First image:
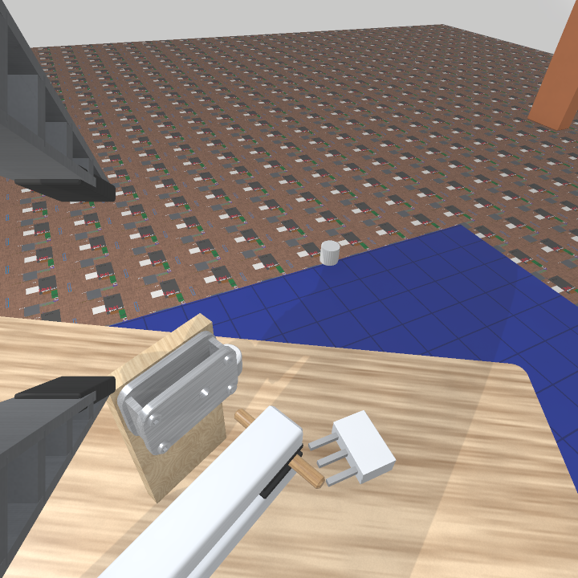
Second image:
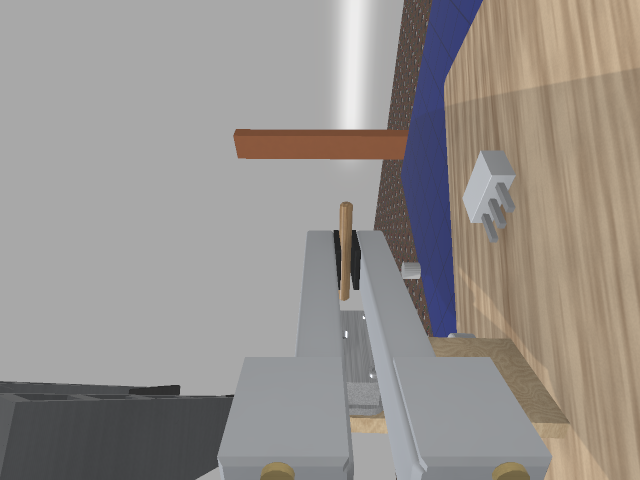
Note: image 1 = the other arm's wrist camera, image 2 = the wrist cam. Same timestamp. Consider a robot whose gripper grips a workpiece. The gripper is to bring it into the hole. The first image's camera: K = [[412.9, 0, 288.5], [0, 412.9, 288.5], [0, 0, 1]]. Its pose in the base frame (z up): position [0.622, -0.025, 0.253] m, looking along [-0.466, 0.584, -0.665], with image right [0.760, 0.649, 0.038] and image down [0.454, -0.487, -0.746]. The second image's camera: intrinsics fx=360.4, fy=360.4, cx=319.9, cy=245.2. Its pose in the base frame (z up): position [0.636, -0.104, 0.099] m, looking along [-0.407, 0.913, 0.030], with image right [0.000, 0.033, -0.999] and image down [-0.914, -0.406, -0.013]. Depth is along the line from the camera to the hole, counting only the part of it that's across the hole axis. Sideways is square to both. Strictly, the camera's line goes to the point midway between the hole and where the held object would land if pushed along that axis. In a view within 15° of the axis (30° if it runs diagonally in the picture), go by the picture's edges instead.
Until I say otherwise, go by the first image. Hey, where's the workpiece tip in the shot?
(237, 412)

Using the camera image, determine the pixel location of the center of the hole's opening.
(204, 392)

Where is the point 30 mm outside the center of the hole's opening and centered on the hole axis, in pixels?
(252, 433)

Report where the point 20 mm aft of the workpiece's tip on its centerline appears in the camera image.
(271, 441)

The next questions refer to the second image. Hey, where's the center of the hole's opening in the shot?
(342, 334)

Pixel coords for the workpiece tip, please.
(343, 298)

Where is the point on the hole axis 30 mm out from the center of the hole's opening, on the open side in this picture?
(344, 279)

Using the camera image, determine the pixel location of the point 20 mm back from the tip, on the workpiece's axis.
(344, 260)

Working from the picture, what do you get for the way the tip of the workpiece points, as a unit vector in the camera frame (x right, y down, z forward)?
[0.00, 0.91, 0.41]

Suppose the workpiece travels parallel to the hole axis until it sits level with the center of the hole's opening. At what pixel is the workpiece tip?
(342, 330)

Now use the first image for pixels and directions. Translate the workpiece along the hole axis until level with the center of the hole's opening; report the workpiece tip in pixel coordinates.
(209, 388)

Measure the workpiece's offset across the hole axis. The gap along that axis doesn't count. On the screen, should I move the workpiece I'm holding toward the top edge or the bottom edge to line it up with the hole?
bottom

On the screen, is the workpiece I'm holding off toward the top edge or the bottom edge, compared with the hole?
top
